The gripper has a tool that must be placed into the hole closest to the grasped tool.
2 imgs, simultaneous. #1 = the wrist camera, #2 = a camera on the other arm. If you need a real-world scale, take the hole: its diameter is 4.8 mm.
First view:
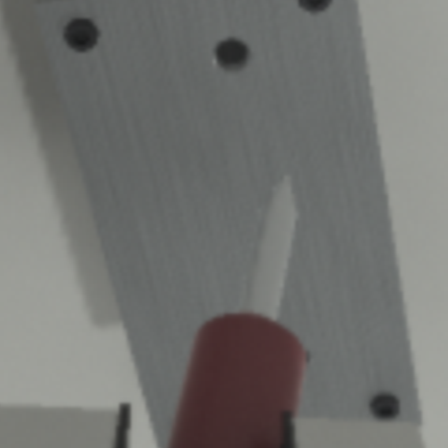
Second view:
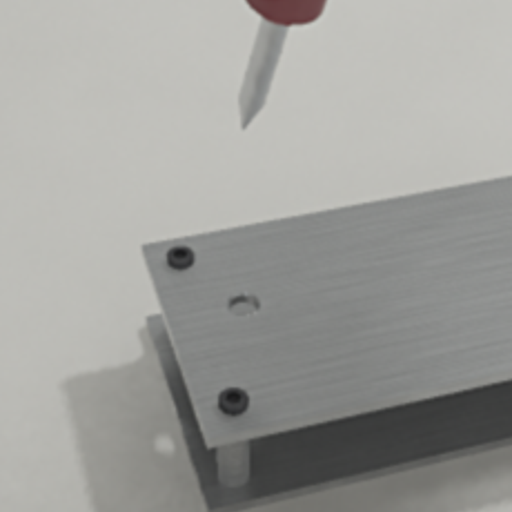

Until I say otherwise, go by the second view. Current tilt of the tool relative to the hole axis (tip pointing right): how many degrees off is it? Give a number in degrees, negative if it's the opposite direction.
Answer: -12
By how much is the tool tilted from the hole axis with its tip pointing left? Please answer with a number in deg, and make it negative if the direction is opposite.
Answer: 12
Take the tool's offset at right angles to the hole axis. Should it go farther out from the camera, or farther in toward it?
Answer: Farther in toward the camera, 6.5 mm.
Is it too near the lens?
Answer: No
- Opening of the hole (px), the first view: x=231, y=55
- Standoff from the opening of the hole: 30.8 mm
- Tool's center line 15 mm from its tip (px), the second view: x=264, y=57
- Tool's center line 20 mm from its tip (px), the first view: x=259, y=303
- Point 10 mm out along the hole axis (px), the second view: x=243, y=259
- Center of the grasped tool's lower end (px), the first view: x=285, y=176
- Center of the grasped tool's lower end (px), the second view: x=243, y=128
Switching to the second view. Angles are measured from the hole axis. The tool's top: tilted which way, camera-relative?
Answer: Toward the camera.
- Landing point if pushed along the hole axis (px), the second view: x=242, y=276
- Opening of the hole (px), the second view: x=243, y=304
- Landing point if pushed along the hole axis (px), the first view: x=278, y=58
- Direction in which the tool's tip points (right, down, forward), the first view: [0.21, -0.61, 0.77]
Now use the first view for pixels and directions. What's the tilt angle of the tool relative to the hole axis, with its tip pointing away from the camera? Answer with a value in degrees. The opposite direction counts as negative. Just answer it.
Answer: -10
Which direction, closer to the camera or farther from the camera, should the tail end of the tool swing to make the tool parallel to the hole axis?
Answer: Closer
